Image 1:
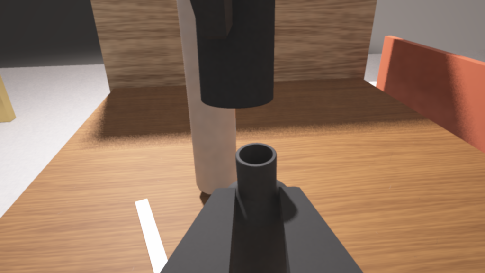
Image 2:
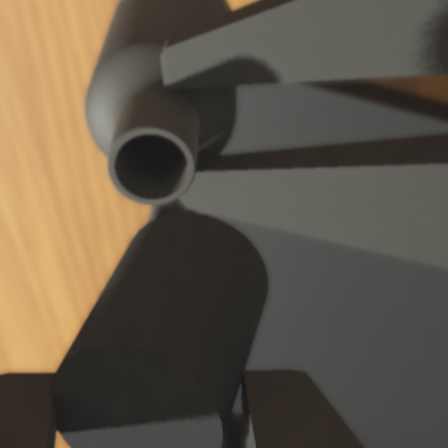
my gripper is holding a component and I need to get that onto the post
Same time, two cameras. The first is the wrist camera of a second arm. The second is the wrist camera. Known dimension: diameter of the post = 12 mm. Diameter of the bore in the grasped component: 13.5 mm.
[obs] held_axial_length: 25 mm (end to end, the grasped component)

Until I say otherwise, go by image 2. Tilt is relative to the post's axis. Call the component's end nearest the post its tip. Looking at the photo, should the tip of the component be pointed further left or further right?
It should be pointed further left.
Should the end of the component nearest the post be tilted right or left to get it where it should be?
left
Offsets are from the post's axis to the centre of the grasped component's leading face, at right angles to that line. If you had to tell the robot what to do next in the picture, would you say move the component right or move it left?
I'd say move it left.
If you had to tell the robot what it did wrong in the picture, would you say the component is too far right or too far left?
I'd say it's too far right.
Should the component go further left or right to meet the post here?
left
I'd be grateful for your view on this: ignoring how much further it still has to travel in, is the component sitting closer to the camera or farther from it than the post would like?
farther
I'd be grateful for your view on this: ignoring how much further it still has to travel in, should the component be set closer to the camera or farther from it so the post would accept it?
closer
